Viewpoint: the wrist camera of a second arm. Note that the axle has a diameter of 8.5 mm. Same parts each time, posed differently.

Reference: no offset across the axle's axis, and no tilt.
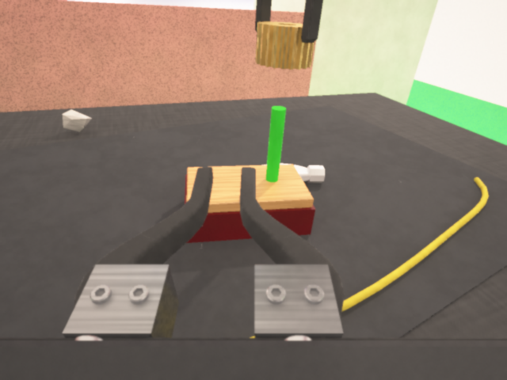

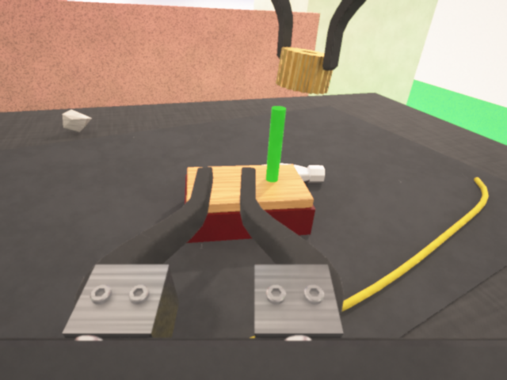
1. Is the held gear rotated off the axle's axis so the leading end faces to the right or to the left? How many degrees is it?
4.9° left

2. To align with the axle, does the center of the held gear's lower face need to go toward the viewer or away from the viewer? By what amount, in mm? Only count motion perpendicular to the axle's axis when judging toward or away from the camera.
6.7 mm toward
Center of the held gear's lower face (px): (301, 87)
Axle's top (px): (278, 108)

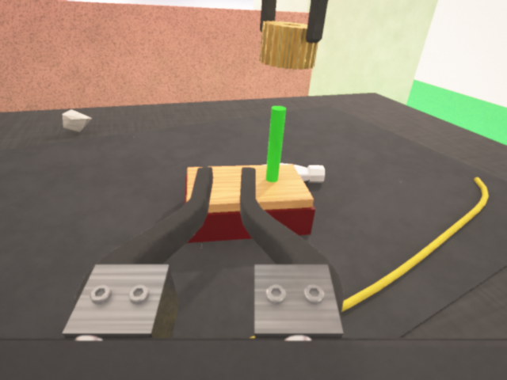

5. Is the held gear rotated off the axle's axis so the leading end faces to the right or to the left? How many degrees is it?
1.7° left

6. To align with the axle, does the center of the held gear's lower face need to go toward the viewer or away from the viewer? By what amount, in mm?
3.4 mm toward
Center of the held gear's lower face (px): (286, 63)
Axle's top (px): (278, 108)

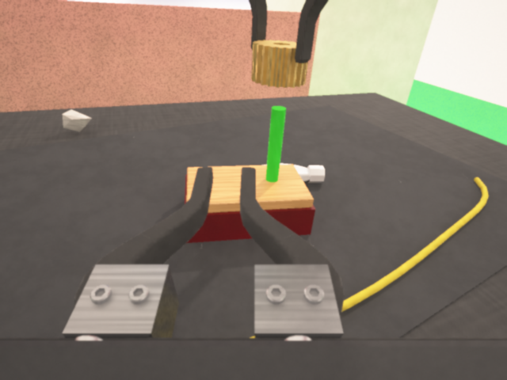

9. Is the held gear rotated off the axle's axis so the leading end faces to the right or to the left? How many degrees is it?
0.0°

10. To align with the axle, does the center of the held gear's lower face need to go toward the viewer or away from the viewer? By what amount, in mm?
0.7 mm toward
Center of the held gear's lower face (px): (278, 81)
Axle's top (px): (278, 108)

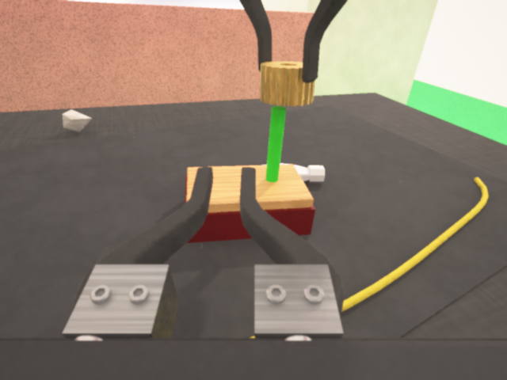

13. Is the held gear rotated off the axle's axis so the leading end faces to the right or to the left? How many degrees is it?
2.7° right
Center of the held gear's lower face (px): (286, 99)
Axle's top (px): (278, 108)

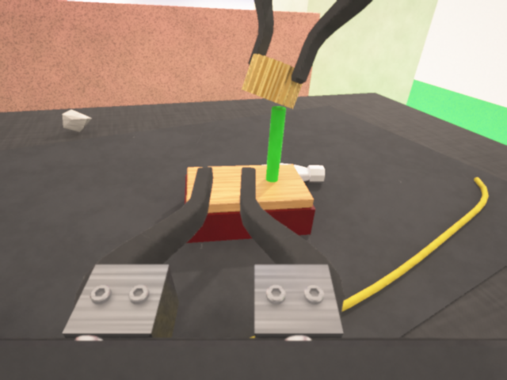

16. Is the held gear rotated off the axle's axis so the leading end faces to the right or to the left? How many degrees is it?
15.8° left

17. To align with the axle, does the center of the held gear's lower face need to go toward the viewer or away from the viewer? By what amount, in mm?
6.6 mm away
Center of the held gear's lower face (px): (267, 99)
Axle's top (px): (278, 108)

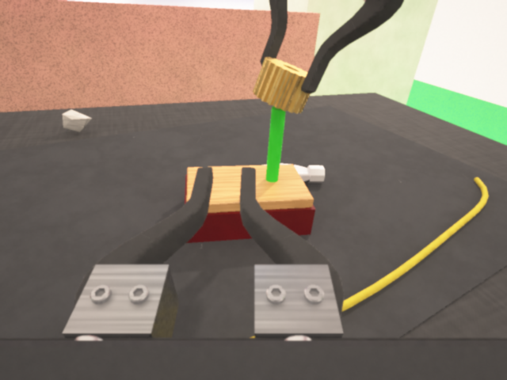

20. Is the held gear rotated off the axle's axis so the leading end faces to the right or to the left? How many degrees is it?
17.4° left

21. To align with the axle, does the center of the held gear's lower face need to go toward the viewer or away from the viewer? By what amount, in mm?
3.0 mm away
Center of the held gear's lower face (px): (277, 101)
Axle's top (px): (278, 108)

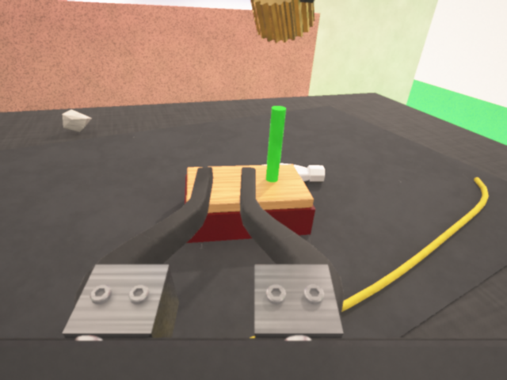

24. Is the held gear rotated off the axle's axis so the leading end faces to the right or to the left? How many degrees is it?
11.9° right

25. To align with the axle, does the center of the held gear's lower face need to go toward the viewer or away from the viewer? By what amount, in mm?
2.7 mm toward
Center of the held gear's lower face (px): (285, 23)
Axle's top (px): (278, 108)
